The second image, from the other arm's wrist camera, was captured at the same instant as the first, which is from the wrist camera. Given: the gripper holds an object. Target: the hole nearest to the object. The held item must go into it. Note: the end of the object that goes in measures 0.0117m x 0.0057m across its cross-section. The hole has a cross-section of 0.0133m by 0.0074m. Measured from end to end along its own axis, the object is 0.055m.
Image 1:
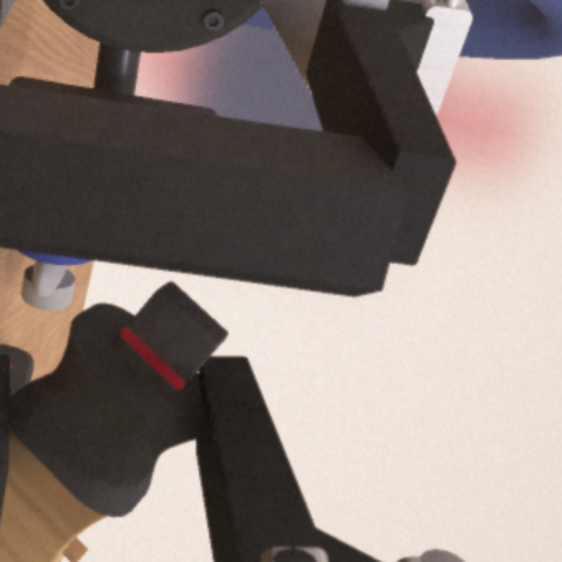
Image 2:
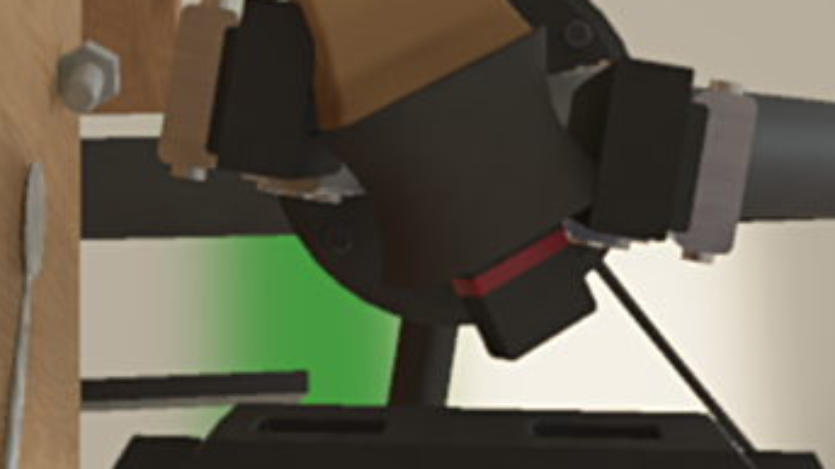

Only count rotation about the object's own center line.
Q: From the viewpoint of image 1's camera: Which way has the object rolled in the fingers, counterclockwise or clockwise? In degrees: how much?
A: clockwise, 28.6 degrees

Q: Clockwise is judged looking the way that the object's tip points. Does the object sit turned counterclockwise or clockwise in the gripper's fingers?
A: counterclockwise

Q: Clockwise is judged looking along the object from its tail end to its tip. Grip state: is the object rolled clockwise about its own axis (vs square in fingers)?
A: no
